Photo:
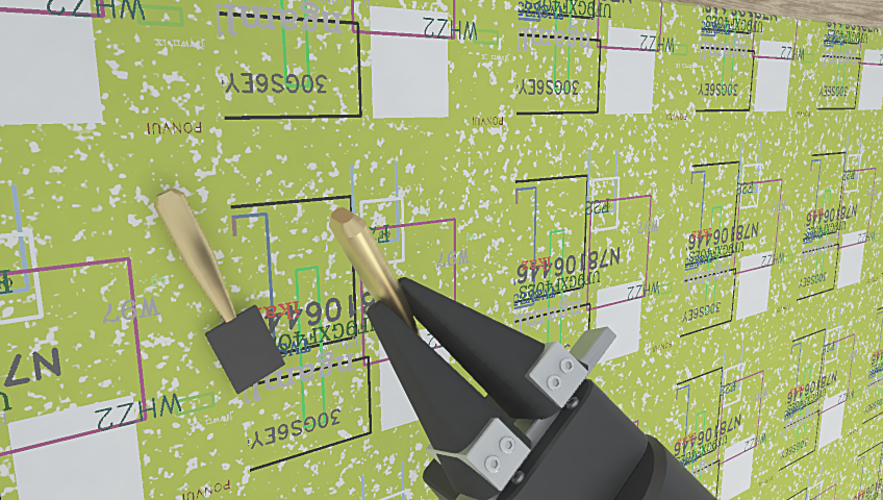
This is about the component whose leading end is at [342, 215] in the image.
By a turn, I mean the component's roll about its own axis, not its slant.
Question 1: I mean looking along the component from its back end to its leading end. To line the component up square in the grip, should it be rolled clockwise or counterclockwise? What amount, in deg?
clockwise, 5 degrees
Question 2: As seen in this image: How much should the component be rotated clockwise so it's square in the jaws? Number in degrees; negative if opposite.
-5
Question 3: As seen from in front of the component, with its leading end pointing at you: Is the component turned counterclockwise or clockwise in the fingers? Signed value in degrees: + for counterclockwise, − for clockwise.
-5
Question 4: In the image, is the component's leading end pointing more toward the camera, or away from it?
toward
